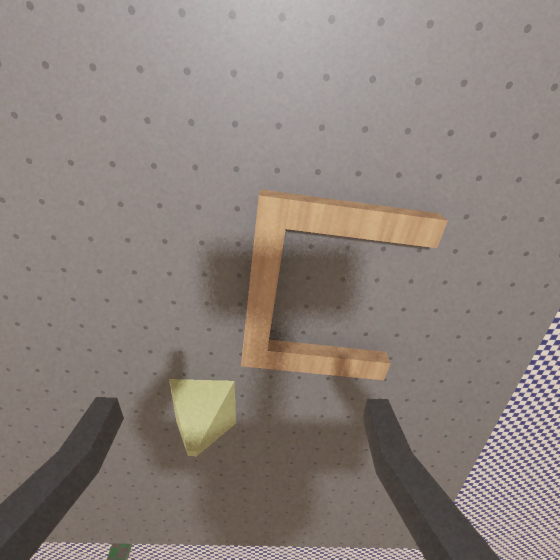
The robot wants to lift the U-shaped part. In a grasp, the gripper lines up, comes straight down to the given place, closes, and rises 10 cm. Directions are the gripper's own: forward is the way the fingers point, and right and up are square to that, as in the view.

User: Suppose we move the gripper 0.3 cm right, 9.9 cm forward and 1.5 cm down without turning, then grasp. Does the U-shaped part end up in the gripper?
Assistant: Yes.
